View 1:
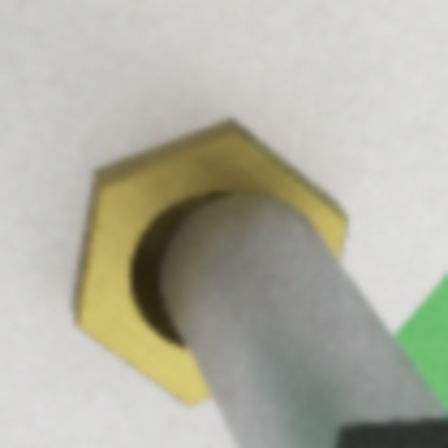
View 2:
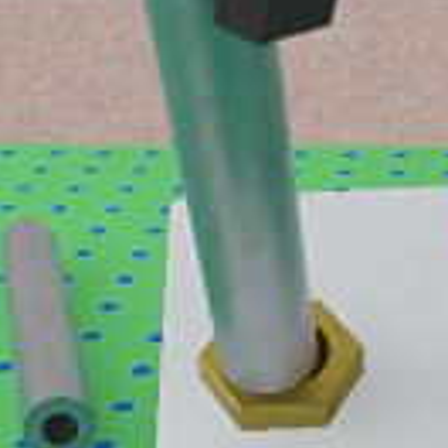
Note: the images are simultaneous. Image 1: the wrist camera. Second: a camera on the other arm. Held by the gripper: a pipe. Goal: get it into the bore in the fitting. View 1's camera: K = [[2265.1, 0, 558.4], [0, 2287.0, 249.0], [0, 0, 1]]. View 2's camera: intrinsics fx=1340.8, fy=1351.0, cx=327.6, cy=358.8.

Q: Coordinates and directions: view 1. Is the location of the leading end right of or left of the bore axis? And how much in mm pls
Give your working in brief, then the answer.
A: Leading end at (245, 273), bore at (214, 273)
Gap along the axis ≈ 1.3 mm
Pushed straight in, it lands at (243, 269)
Its miss has a component of 28.1 px right
Scale that way ≈ 9.12 px/mm
Offset = 28.1 / 9.12 = 3.1 mm
=> Right, 3.1 mm

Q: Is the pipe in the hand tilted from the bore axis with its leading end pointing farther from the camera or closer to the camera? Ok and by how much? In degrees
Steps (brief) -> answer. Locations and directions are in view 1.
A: If it were straight, the pipe would be seen about 22° from end-on
It's seen about 24° from end-on
Its back end leans 24 - 22 = 2° farther from the camera, so its leading end points closer to the camera
=> Closer, 2°

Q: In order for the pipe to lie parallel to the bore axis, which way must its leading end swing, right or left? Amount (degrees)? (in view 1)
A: Right, 3°
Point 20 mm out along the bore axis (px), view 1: (241, 339)
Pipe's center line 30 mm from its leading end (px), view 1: (310, 380)
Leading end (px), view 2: (268, 355)
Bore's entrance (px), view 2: (281, 351)
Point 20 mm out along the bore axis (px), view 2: (275, 273)
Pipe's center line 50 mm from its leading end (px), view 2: (233, 147)
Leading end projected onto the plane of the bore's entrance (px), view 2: (269, 360)

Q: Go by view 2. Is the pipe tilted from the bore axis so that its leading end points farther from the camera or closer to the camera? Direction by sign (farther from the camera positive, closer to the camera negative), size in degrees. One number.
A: 1

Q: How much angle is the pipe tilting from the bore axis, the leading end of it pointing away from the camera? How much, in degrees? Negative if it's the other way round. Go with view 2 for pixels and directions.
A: 1
